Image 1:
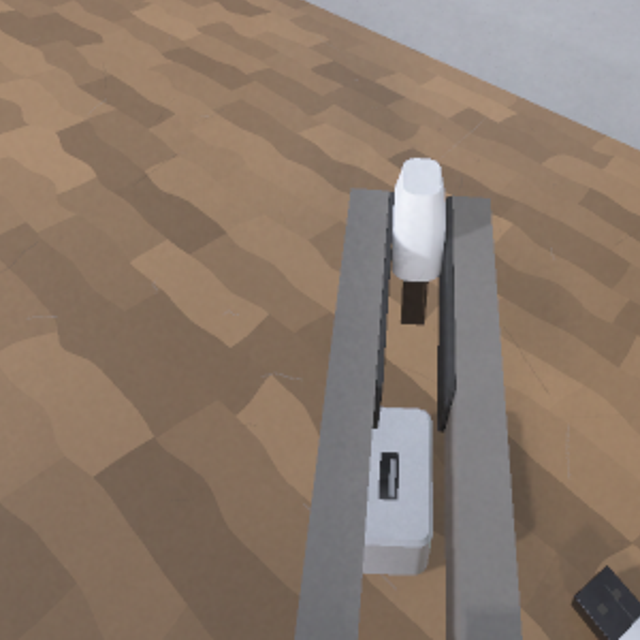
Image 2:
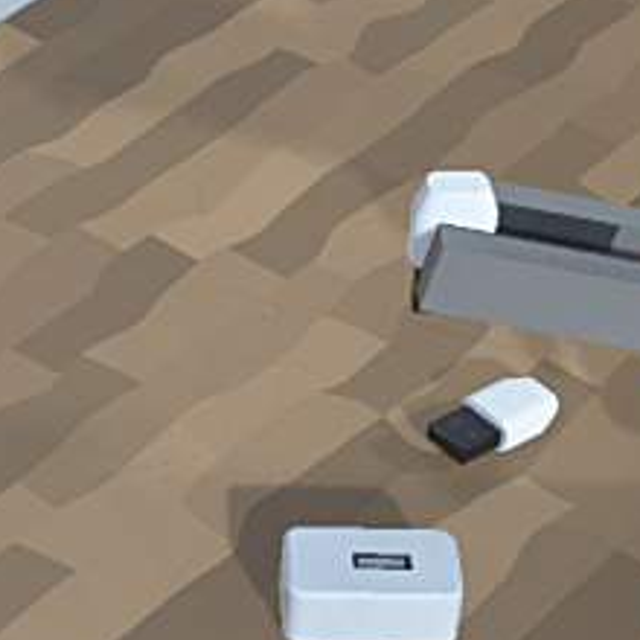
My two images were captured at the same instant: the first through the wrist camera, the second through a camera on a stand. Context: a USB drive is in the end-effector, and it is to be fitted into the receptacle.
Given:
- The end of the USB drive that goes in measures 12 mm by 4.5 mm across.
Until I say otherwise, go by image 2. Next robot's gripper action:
Swing the USB drive's tail end 2° away from the camera, pivoting on its tip. Move the USB drive 5.0 mm left and 1.1 mm towards the camera. Then push it straight in.
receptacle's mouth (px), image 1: (389, 475)
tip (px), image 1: (412, 301)
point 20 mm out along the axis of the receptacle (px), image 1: (394, 426)
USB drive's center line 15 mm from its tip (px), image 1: (417, 241)
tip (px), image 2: (442, 306)
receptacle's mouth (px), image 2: (382, 561)
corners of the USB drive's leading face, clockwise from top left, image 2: (409, 299), (473, 299), (475, 314), (411, 314)
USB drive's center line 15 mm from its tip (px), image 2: (450, 244)
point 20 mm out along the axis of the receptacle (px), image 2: (391, 489)
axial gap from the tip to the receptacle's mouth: 66.4 mm
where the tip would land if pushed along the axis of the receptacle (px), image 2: (407, 561)
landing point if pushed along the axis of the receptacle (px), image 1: (389, 495)
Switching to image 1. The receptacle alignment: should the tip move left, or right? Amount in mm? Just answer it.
0.6 mm left
